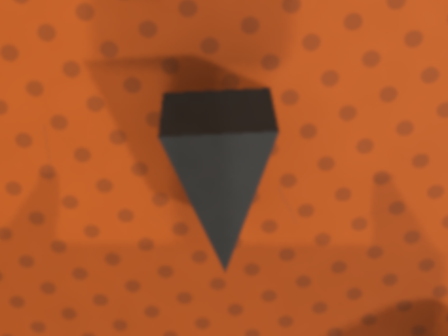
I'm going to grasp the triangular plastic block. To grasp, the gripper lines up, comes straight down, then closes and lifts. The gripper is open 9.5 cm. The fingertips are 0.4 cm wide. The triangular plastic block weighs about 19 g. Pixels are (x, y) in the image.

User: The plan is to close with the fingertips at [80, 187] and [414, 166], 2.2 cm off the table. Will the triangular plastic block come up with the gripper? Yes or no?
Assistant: Yes
